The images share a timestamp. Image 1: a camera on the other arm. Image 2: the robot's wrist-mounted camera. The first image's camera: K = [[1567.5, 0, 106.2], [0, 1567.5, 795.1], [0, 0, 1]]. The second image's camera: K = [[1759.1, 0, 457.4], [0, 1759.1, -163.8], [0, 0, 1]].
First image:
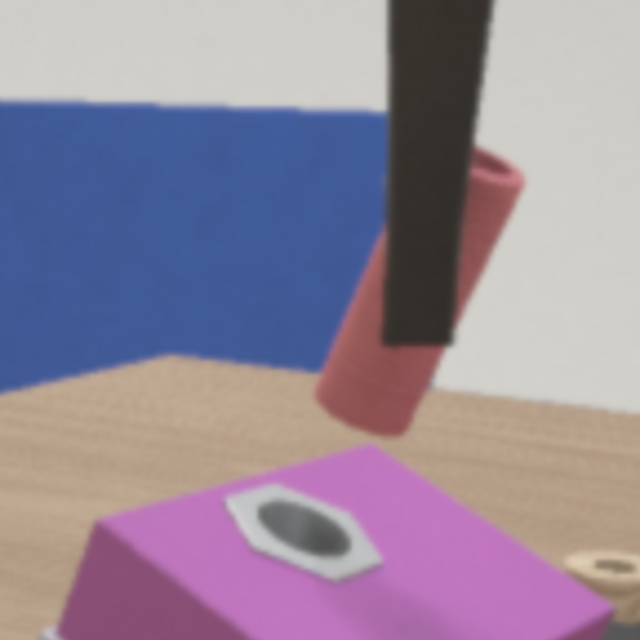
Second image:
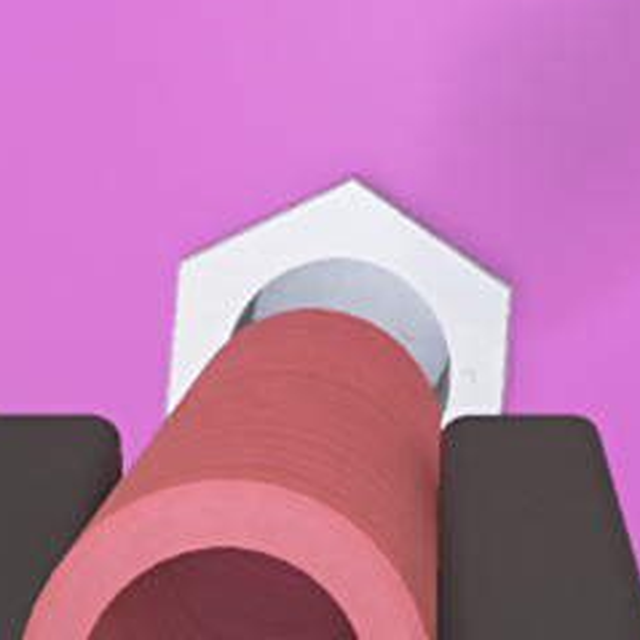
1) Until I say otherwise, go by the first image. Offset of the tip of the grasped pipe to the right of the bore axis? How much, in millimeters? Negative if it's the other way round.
0
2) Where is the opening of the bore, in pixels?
(304, 528)
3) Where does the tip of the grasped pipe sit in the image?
(360, 410)
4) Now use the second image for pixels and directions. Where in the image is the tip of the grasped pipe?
(311, 442)
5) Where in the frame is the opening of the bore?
(337, 374)
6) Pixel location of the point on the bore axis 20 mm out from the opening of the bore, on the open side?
(318, 429)
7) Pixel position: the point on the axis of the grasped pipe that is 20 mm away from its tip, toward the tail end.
(283, 523)
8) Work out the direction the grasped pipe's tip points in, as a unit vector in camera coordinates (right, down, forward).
[0.00, 0.10, 0.99]
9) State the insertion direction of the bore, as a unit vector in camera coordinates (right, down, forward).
[0.00, 0.10, 0.99]
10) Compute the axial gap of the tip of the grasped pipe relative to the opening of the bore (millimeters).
26 mm
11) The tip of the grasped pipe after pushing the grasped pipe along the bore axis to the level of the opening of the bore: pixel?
(336, 368)
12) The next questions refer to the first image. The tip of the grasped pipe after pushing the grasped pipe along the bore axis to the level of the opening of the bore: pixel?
(306, 529)
